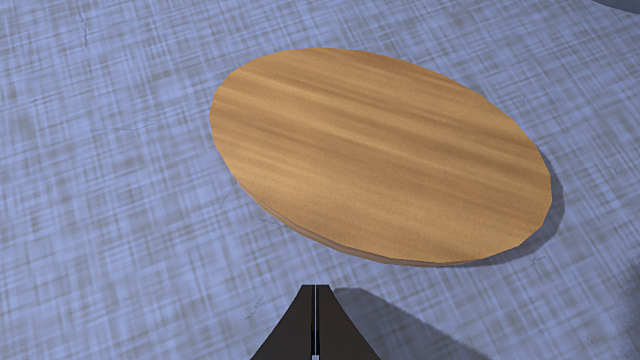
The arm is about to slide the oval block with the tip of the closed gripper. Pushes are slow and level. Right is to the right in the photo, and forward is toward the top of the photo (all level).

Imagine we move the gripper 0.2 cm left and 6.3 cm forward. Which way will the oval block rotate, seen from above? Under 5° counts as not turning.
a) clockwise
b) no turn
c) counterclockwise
a
